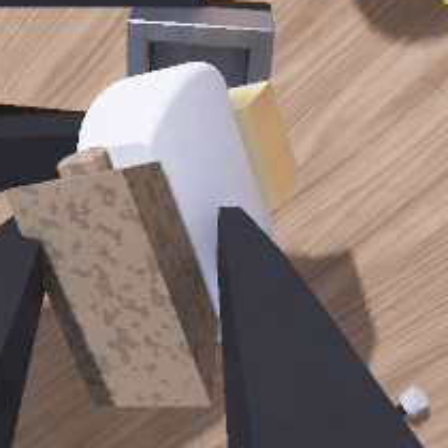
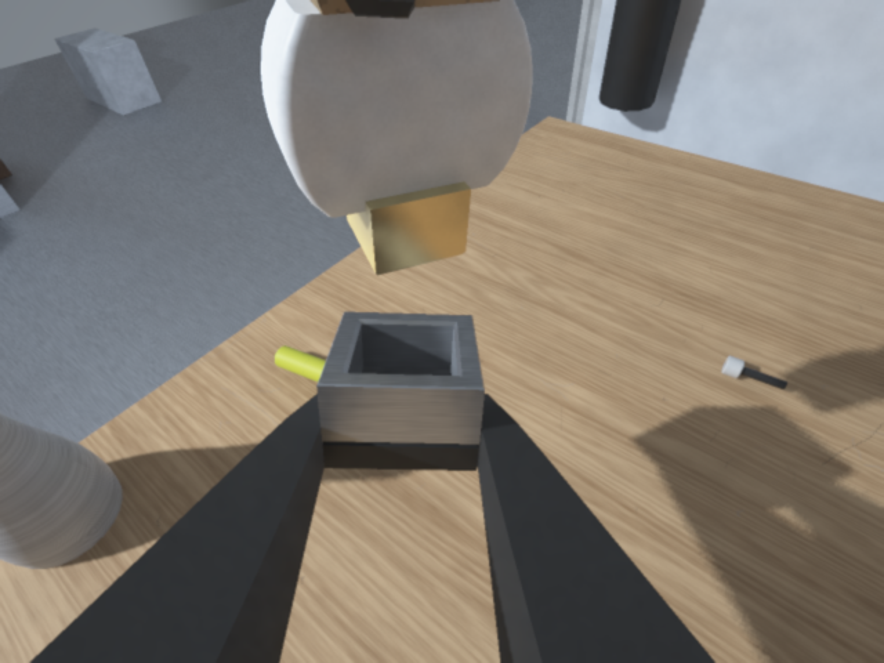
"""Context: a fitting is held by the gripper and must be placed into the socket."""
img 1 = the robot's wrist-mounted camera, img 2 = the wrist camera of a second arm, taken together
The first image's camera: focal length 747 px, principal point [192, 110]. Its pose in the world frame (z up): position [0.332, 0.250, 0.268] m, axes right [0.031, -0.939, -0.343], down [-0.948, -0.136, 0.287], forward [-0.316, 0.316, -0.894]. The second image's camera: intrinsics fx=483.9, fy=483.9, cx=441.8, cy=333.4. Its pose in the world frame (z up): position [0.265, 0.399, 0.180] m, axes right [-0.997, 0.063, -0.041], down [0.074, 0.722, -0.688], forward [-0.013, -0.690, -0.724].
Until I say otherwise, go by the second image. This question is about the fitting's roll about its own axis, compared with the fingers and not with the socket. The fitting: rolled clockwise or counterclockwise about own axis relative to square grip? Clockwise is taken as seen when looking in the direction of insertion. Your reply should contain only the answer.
Counterclockwise
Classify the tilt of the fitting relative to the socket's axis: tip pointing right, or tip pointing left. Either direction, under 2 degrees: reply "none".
none
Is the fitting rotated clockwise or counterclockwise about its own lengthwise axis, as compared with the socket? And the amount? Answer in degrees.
Counterclockwise, 23 degrees
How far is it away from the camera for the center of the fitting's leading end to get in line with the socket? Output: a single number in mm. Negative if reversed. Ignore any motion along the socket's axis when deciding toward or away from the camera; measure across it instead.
-11
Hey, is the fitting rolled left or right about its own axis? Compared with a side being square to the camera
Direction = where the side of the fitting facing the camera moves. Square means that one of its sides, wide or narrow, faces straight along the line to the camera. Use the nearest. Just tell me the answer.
Right
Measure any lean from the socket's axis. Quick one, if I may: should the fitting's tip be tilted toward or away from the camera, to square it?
Toward
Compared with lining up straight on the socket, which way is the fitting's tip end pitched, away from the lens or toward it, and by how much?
Away from the lens, 19°
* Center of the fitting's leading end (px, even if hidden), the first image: [240, 134]
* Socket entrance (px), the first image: [196, 93]
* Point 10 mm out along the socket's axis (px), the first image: [195, 108]
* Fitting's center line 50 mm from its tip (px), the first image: [154, 239]
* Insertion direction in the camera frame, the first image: [0.04, -0.41, 0.91]
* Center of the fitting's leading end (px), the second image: [404, 238]
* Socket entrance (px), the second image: [405, 344]
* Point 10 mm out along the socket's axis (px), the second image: [405, 310]
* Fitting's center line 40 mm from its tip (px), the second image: [400, 73]
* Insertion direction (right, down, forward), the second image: [-0.04, 0.88, 0.48]
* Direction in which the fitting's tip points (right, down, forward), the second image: [-0.04, 0.68, 0.74]
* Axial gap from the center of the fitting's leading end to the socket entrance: 25 mm
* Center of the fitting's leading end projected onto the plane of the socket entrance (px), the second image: [404, 324]
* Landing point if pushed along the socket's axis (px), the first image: [239, 93]
